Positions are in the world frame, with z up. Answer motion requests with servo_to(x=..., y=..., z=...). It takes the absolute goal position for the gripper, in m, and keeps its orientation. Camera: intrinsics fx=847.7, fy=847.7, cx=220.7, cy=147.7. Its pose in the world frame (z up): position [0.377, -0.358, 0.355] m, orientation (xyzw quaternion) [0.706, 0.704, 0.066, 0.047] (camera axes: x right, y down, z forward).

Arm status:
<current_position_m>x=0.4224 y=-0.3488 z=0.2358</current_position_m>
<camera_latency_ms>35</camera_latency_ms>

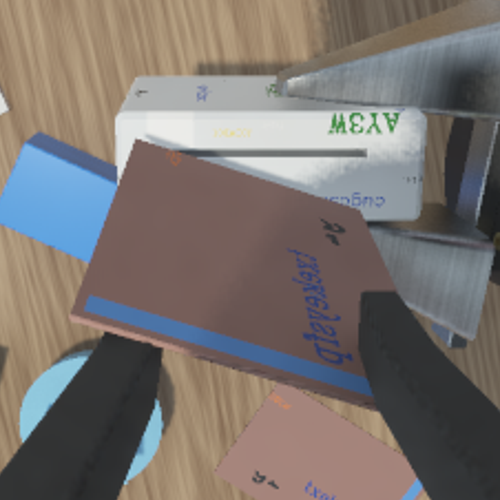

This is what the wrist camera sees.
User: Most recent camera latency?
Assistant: 35 ms
